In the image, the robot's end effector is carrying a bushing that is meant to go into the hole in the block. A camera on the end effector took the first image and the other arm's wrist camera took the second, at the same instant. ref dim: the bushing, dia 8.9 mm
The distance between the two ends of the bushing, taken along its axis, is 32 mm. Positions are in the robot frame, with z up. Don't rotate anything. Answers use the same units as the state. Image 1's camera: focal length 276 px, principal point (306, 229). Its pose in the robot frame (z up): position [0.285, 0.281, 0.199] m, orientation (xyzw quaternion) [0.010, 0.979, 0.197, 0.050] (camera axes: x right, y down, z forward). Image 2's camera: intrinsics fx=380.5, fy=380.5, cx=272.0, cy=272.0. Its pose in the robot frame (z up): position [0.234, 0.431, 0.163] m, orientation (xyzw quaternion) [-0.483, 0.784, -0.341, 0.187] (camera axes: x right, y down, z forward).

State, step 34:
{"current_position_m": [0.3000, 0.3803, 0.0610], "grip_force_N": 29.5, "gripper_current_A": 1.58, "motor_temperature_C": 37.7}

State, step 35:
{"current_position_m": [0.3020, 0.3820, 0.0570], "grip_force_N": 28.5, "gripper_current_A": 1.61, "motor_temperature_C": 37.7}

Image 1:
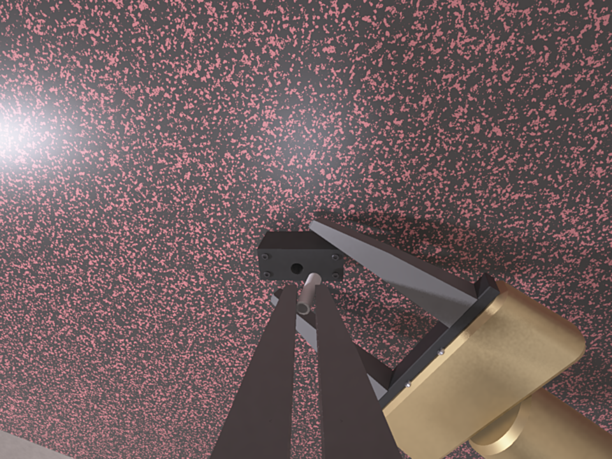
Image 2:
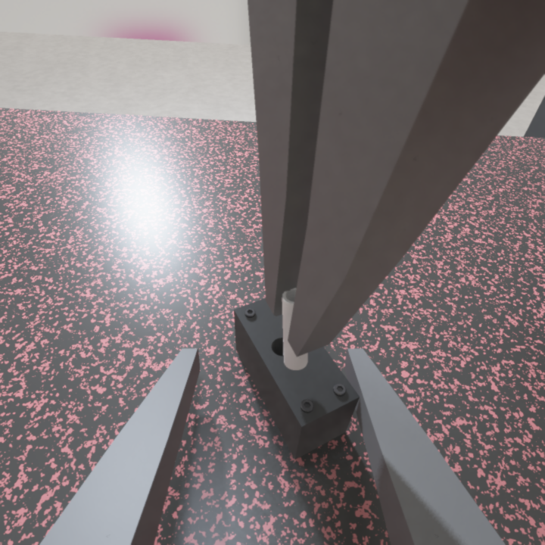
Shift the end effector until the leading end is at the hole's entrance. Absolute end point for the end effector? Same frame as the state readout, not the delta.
[0.3151, 0.3799, 0.0477]
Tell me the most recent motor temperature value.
37.7 C
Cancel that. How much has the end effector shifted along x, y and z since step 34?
[0.0020, 0.0017, -0.0040]
